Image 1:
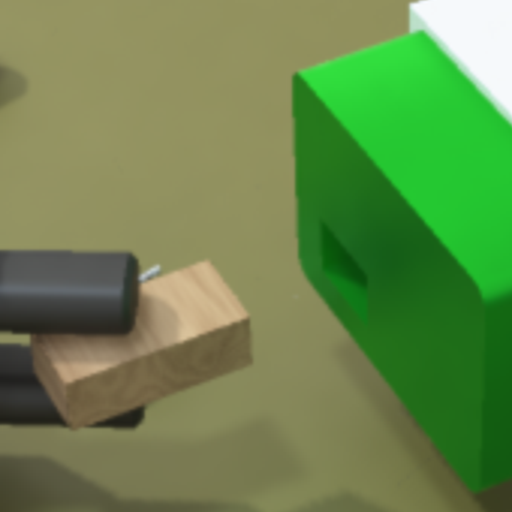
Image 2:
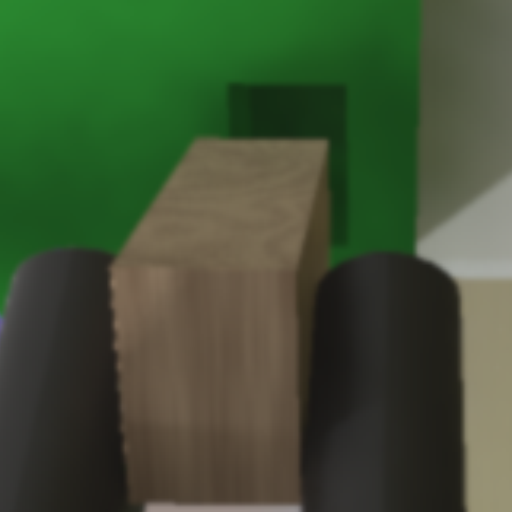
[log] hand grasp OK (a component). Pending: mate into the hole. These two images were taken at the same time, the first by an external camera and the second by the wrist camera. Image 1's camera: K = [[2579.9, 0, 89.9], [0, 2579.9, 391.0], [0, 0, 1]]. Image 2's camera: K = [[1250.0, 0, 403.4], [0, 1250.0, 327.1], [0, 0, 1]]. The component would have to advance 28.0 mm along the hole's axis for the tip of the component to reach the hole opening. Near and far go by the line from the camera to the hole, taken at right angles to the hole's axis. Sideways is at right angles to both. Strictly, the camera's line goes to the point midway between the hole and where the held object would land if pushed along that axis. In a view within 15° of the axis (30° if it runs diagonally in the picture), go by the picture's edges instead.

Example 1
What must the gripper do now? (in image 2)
It's lined up and straight, so push it straight in.
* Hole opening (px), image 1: [343, 272]
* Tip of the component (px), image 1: [230, 312]
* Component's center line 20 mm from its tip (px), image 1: [148, 341]
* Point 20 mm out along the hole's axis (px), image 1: [263, 301]
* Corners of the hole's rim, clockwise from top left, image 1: [320, 217], [367, 275], [367, 328], [321, 269]
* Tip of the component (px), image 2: [264, 230]
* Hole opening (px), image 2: [288, 167]
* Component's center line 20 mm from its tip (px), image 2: [243, 291]
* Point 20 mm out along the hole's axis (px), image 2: [274, 209]
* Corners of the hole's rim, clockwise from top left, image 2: [227, 83], [347, 84], [347, 247], [233, 245]
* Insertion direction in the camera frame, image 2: [0.00, -0.37, 0.93]
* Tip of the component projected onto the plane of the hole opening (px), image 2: [286, 169]
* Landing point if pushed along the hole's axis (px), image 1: [343, 271]
